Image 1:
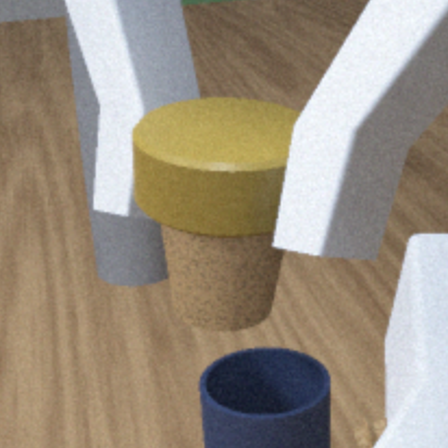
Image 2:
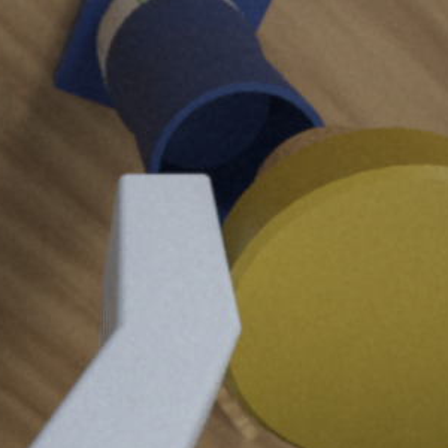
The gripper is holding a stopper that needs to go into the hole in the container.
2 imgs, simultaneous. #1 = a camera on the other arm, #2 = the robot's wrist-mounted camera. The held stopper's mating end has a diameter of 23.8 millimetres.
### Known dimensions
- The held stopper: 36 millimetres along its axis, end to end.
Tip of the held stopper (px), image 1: (222, 304)
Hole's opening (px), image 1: (264, 380)
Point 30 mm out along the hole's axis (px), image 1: (259, 246)
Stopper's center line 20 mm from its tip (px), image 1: (225, 212)
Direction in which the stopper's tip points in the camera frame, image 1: [-0.02, 0.82, 0.58]
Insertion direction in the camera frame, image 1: [0.06, 0.85, 0.52]
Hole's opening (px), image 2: (240, 171)
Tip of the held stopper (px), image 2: (327, 197)
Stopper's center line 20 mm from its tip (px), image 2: (358, 261)
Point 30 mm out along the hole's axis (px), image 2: (289, 256)
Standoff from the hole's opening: 16.7 mm
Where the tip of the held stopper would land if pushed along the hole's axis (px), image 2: (295, 156)
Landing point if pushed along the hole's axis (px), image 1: (227, 374)

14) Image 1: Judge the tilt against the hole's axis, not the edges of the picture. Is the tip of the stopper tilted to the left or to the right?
The tip is tilted to the left.

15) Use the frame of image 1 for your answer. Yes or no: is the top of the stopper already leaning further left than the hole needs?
no

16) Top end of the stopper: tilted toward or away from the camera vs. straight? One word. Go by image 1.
toward

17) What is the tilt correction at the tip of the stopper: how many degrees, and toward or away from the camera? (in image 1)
4° toward the camera

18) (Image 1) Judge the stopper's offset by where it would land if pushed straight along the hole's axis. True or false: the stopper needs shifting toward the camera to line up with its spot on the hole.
True

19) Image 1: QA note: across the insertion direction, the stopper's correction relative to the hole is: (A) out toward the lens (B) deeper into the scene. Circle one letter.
A
